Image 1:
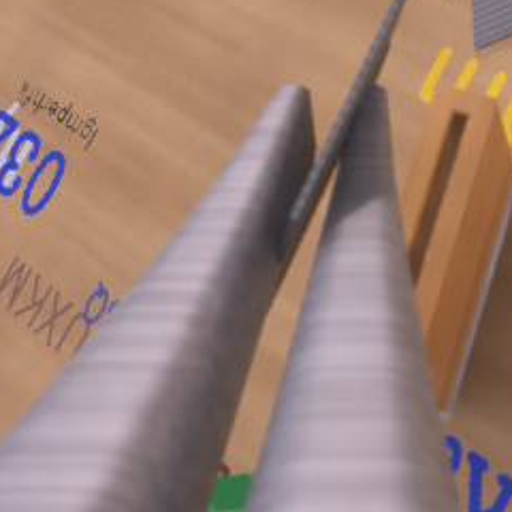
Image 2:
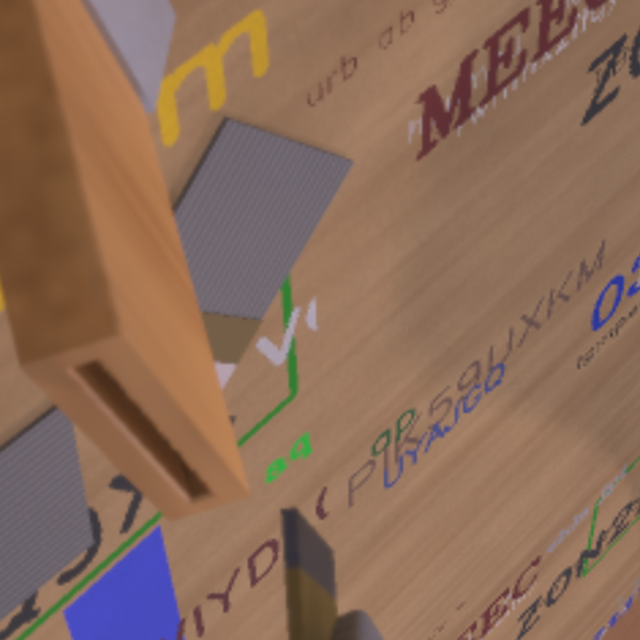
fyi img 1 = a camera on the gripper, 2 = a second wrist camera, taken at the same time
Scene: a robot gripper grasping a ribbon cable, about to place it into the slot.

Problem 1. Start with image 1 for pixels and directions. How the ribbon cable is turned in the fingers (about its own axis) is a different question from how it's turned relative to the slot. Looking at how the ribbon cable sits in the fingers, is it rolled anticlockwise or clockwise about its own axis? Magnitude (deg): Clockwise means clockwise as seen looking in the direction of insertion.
Clockwise, 19°
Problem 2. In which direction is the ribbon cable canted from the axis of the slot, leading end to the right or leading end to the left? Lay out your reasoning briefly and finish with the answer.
Leading end at (319, 191)
30 mm back along its center line: (360, 78)
If it were straight, that would be at (251, 118)
The difference has a component of 102.5 px to the right
At about 12.16 px/mm, that's 102.5 / 12.16 = 8.4 mm
Its back end leans asin(8.4 / 30) = 16° that way, so its leading end points to the left
Answer: Left
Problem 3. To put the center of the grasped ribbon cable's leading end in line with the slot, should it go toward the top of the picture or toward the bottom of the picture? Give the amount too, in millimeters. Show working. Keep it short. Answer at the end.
Leading end at (319, 191), slot at (423, 234)
Gap along the axis ≈ 10.8 mm
Pushed straight in, it lands at (338, 211)
Its miss has a component of 22.3 px toward the top of the picture
Scale that way ≈ 9.08 px/mm
Offset = 22.3 / 9.08 = 2.5 mm
Answer: Down, 2.5 mm
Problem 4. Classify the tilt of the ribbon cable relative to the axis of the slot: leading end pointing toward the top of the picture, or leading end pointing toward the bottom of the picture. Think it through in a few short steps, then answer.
Leading end at (319, 191)
30 mm back along its center line: (360, 78)
If it were straight, that would be at (251, 118)
The difference has a component of 45.1 px toward the top of the picture
At about 11.64 px/mm, that's 45.1 / 11.64 = 3.9 mm
Its back end leans asin(3.9 / 30) = 7° that way, so its leading end points toward the bottom of the picture
Answer: Down
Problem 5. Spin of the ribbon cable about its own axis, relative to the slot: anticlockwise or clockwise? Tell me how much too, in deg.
Clockwise, 5°
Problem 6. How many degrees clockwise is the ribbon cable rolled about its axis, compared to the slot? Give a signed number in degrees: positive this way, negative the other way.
5
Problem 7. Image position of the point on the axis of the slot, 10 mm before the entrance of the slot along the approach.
(411, 217)
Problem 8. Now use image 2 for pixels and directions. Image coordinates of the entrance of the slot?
(148, 438)
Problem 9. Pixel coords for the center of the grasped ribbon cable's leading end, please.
(309, 531)
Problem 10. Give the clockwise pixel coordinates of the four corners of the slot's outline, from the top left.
(71, 369), (96, 361), (212, 495), (191, 502)
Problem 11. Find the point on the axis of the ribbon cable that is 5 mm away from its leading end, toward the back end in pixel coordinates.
(313, 599)
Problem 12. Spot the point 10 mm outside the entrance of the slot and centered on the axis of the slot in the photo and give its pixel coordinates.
(181, 561)
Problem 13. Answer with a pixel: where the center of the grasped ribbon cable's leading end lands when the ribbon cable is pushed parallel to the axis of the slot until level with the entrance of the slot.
(272, 400)
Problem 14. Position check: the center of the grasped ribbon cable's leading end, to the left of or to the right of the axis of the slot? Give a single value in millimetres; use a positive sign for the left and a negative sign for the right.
-9.5
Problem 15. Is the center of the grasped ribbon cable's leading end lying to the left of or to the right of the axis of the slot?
Right
